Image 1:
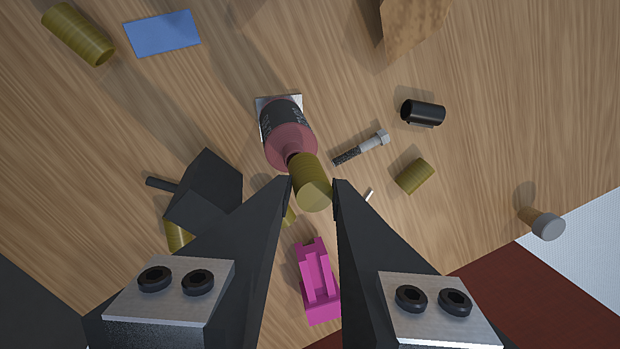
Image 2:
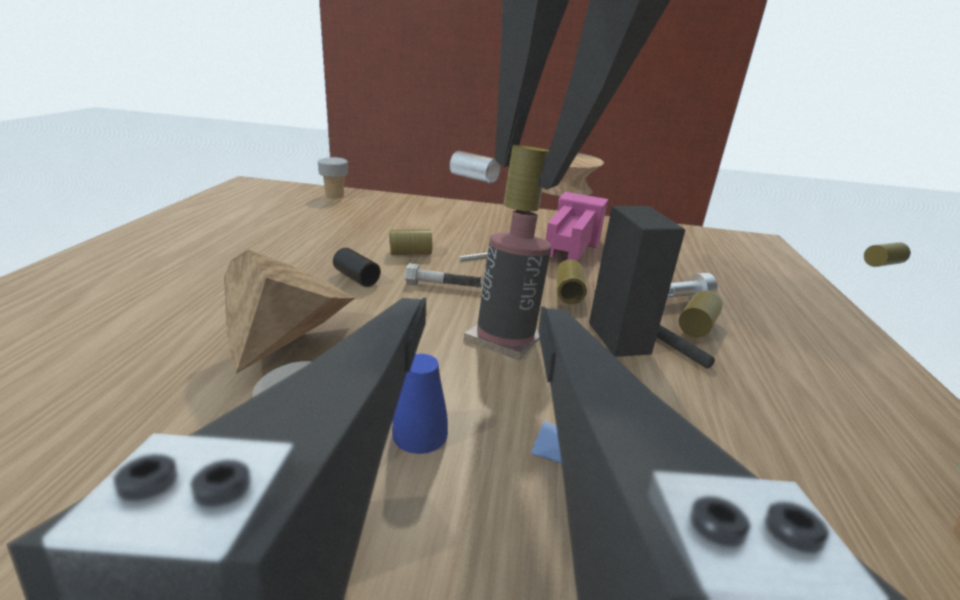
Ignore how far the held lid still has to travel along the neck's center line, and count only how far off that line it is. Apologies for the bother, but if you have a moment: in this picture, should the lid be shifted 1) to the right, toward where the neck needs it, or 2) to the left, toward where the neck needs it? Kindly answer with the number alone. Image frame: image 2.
1

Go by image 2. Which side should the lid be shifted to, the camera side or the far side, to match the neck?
The camera side, 4.8 mm.

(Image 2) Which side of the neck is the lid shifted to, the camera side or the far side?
The far side, 4.8 mm.
